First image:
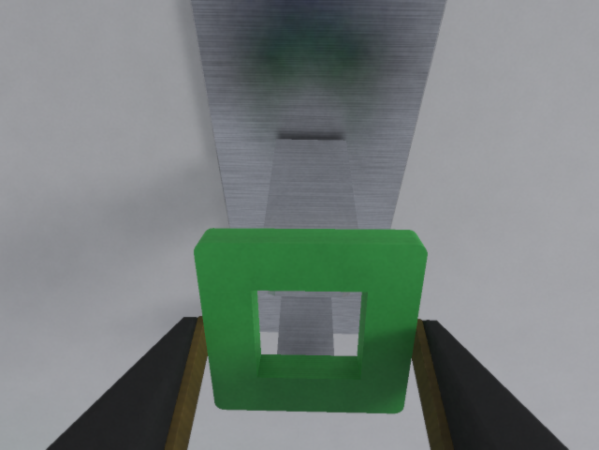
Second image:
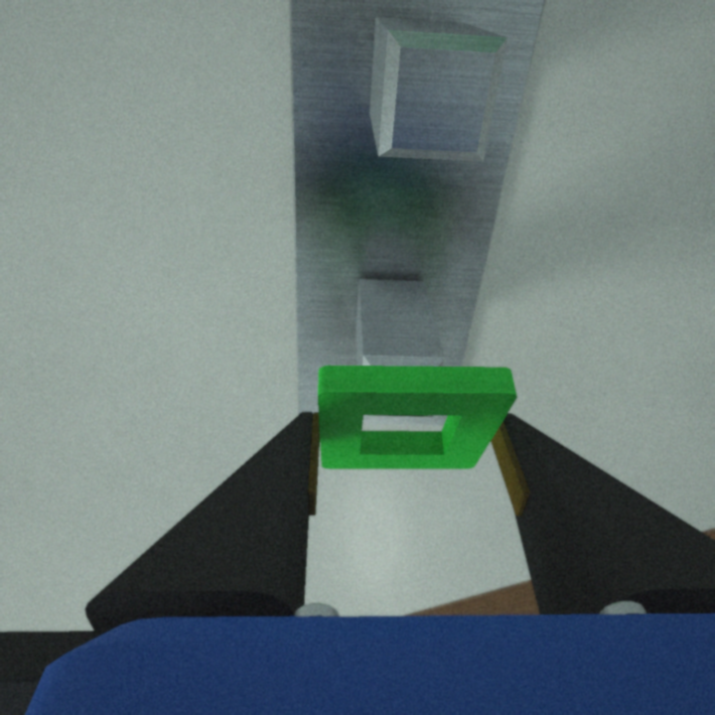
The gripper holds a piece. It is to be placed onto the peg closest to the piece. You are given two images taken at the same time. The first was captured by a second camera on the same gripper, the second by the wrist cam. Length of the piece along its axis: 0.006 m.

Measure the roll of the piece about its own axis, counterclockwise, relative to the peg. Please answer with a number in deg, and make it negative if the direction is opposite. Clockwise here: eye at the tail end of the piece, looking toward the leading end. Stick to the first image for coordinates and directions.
1
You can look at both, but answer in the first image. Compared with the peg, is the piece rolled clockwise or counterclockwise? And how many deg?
counterclockwise, 1°
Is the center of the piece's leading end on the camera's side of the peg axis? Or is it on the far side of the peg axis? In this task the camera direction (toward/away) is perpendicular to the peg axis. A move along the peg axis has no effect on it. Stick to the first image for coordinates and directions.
far side
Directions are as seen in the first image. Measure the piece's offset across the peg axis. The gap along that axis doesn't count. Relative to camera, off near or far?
Far
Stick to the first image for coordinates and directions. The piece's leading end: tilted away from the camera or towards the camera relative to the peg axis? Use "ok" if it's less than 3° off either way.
away
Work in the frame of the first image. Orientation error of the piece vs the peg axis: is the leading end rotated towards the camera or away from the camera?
away
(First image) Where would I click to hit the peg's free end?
[309, 275]
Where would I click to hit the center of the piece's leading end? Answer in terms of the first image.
[309, 316]
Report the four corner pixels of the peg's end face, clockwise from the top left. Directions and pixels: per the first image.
[272, 250], [348, 252], [342, 297], [275, 295]
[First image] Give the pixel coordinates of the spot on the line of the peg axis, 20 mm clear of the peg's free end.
[309, 369]
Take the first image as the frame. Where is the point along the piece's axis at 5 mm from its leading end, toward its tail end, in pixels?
[308, 333]
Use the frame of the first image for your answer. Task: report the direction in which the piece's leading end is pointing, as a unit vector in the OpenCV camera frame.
[0.03, -0.40, 0.92]
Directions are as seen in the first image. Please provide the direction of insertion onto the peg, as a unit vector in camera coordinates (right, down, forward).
[0.02, -0.68, 0.73]
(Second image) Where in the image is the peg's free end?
[400, 393]
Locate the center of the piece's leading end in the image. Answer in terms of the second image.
[405, 411]
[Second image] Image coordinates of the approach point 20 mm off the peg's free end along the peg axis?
[409, 456]
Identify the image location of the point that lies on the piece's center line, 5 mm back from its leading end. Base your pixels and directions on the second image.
[406, 431]
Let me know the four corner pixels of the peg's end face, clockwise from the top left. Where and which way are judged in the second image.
[371, 367], [436, 369], [427, 416], [367, 415]
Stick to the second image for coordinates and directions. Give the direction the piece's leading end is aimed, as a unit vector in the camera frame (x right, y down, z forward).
[-0.01, -0.83, 0.56]
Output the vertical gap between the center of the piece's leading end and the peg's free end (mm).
8.5 mm
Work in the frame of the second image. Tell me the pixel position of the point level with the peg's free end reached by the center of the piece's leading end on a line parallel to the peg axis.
[401, 386]
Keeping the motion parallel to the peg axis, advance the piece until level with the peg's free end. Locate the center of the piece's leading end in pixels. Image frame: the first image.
[309, 281]
